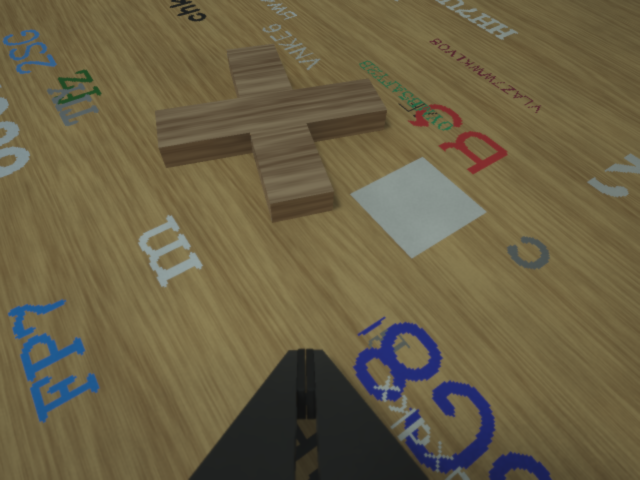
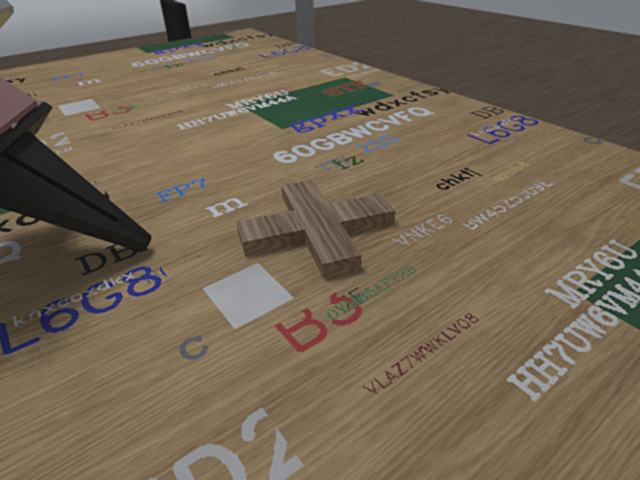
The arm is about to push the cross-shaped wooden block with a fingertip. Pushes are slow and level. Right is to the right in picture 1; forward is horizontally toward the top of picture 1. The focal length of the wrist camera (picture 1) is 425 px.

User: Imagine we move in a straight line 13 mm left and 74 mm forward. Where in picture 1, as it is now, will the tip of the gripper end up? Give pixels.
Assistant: (276, 175)

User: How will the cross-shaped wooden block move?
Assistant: It slides along with almost no turn.
